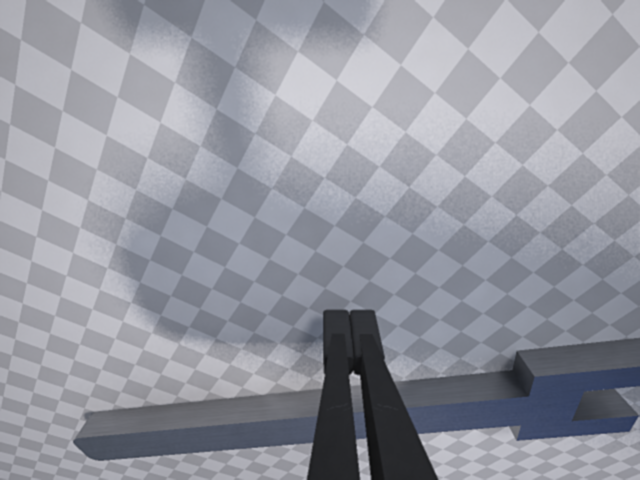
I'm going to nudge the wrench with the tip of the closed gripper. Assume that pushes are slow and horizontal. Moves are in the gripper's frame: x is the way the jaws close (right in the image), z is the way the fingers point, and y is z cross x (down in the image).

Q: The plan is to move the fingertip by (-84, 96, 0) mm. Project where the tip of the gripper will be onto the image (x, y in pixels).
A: (183, 451)

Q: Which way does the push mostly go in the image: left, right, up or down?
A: left

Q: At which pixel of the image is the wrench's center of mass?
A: (366, 411)

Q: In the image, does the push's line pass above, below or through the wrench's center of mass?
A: Above it

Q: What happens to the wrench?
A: It slides, and turns counterclockwise by about 10° (seen from above).
